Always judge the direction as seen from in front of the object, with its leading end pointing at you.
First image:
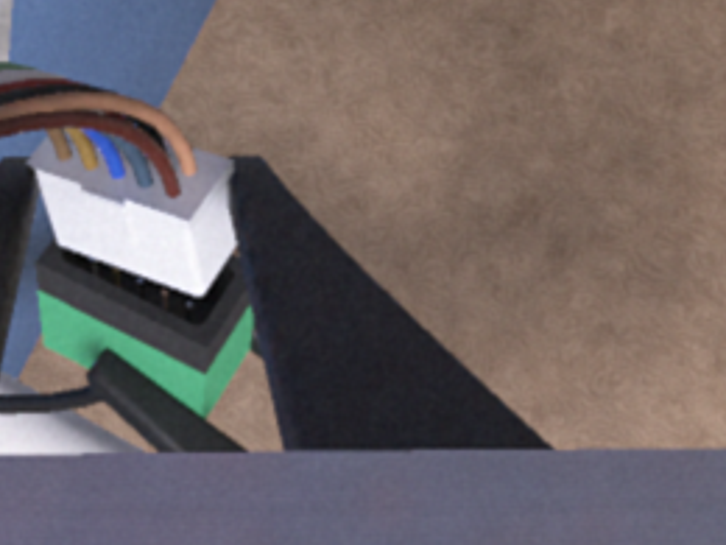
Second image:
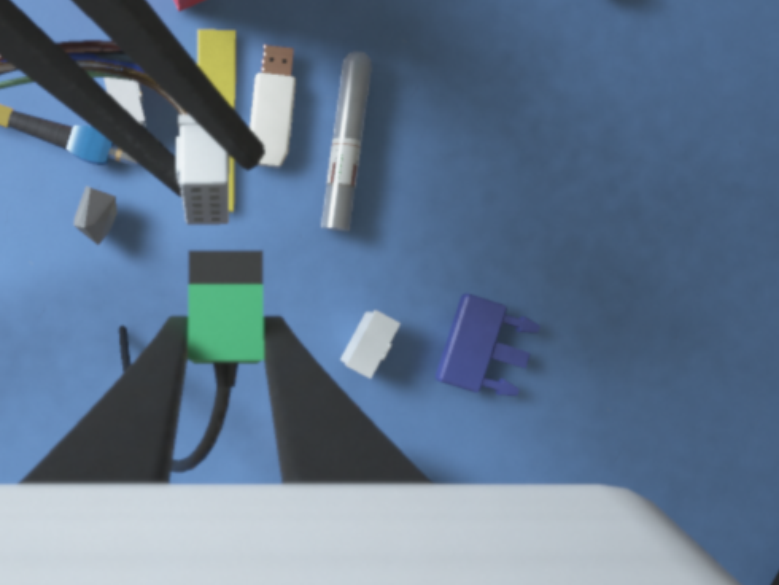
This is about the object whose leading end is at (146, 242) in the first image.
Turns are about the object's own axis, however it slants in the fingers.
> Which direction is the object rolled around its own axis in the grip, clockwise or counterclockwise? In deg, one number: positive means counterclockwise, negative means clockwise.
31
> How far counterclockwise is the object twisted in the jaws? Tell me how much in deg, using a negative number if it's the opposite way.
31
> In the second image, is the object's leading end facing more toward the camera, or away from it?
toward
